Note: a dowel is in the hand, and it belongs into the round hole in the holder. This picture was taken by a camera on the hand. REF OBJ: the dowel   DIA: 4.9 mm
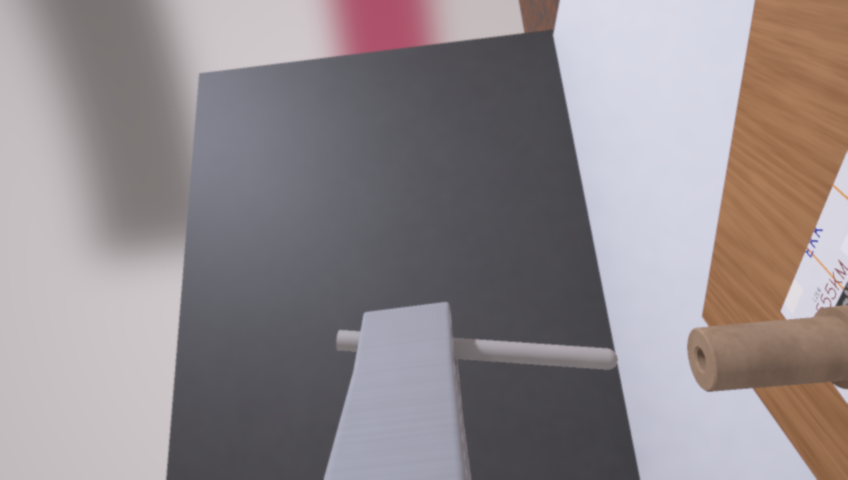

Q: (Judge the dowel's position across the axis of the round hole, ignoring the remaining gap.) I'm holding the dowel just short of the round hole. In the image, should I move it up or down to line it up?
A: down
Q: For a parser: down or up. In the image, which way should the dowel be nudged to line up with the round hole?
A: down
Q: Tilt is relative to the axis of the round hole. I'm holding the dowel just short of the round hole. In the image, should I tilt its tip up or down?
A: Up
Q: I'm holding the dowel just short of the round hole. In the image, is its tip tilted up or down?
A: Down
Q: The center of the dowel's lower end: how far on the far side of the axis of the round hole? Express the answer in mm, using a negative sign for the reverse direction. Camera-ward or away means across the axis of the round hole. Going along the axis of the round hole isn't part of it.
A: 1.8
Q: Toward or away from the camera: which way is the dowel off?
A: Away from the camera
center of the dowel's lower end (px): (617, 359)
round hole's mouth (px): (700, 359)
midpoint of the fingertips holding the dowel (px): (410, 331)
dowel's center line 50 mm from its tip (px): (410, 345)
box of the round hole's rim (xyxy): [695, 348, 705, 371]
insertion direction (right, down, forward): [0.99, -0.10, -0.06]
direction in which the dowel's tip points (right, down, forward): [1.00, 0.06, -0.06]
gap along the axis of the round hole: 18.4 mm
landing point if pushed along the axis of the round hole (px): (695, 352)
